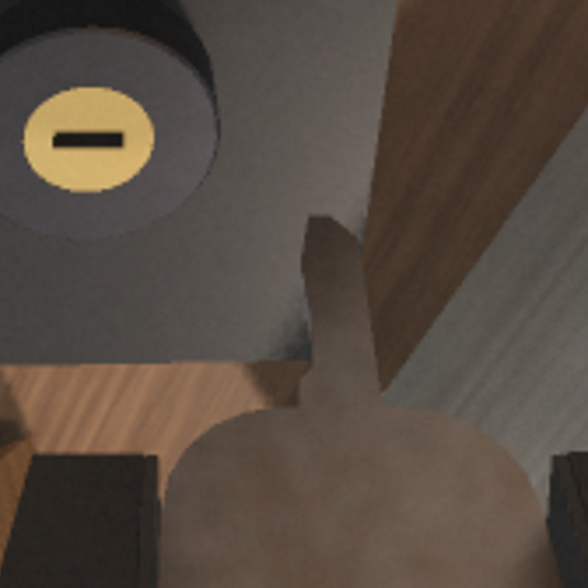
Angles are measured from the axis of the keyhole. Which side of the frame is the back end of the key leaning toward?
Left
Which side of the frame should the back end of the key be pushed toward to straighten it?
Right
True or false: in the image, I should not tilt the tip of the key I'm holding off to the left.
False
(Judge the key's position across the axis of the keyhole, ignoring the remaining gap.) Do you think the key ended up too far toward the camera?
No
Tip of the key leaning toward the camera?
No
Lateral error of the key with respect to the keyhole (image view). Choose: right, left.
Right
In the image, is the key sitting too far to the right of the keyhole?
Yes
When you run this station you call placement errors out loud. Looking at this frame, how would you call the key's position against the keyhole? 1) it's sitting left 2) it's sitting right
2
